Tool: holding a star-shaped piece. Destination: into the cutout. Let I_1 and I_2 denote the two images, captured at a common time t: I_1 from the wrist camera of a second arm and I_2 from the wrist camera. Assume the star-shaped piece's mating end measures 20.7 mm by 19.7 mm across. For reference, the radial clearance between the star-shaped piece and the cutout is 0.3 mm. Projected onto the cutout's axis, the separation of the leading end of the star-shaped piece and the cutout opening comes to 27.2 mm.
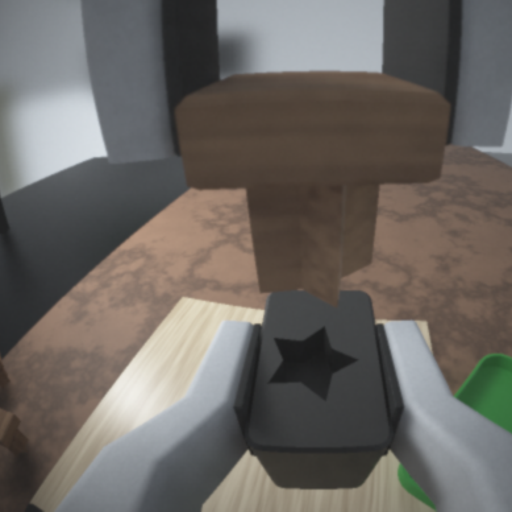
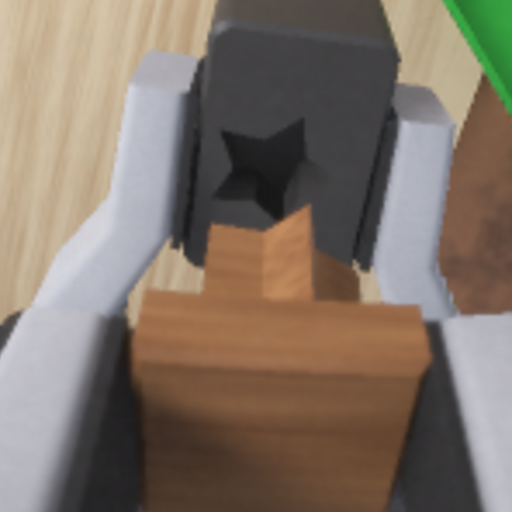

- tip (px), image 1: (311, 267)
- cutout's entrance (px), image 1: (310, 360)
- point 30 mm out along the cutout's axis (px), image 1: (306, 262)
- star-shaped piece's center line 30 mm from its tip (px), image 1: (309, 92)
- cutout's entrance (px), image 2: (271, 172)
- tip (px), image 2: (276, 267)
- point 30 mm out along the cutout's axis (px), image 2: (267, 291)
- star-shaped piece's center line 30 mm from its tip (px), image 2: (272, 440)
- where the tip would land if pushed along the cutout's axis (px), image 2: (278, 162)
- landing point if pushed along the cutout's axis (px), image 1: (313, 353)

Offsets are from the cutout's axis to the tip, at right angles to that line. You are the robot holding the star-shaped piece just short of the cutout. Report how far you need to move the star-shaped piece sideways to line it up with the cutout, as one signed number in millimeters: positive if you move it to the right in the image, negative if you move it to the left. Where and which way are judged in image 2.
-1.0 mm

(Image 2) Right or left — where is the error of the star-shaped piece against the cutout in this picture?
Right

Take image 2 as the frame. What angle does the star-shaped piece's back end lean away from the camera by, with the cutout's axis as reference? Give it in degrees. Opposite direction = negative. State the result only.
0

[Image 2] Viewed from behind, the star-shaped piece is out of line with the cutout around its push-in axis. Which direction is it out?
Counterclockwise

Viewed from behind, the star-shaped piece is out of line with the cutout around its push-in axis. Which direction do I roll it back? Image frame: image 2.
Clockwise

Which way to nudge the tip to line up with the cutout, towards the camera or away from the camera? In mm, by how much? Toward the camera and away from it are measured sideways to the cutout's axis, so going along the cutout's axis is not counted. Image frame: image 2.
away, 1.9 mm

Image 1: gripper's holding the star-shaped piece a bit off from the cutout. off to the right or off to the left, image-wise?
to the right

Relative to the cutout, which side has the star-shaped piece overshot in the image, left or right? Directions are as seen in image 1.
Right
